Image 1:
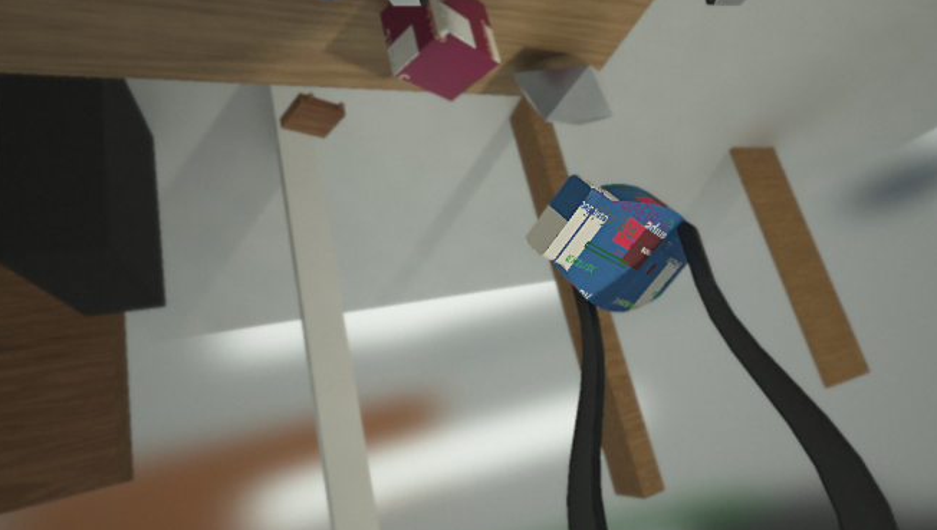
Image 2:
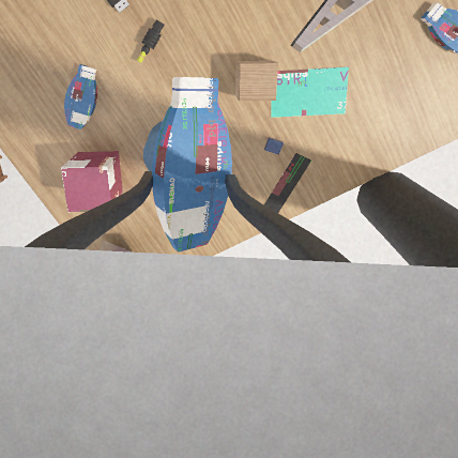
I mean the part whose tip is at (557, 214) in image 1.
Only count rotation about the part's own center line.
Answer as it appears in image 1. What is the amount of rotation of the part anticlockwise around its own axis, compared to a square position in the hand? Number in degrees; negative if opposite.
+32

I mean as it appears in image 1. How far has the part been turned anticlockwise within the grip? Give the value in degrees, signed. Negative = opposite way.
+32

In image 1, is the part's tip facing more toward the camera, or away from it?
toward
